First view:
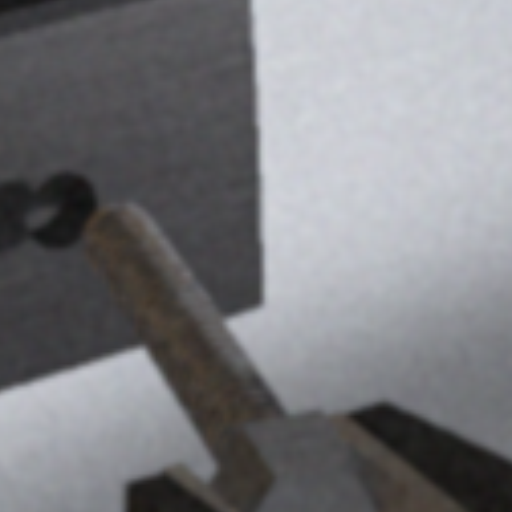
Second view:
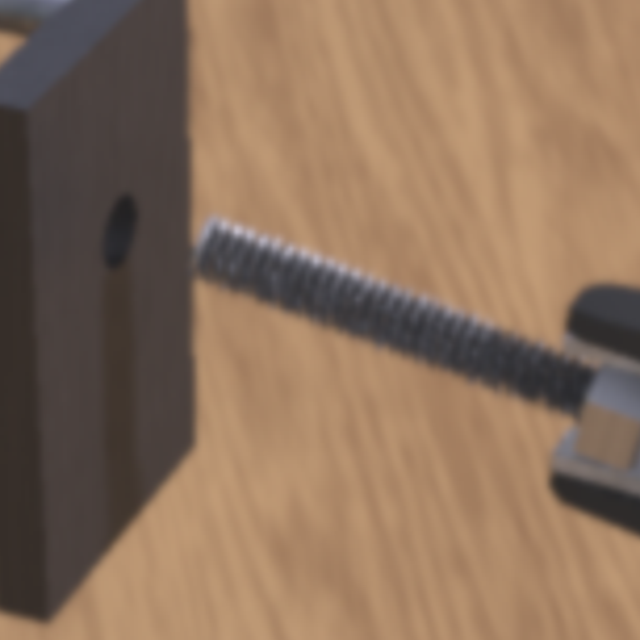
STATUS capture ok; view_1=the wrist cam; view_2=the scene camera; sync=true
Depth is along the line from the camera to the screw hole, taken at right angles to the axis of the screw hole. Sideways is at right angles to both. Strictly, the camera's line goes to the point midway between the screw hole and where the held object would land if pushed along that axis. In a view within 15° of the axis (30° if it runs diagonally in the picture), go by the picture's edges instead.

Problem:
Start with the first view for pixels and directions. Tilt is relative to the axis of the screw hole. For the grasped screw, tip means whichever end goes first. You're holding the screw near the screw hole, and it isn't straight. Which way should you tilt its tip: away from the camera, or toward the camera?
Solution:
toward
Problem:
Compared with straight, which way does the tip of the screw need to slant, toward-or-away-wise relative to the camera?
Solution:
Toward the camera
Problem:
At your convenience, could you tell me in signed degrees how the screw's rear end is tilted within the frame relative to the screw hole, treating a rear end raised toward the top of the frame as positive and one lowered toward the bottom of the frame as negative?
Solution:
-11.6°
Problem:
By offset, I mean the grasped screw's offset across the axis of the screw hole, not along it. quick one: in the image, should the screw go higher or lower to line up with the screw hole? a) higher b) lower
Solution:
b
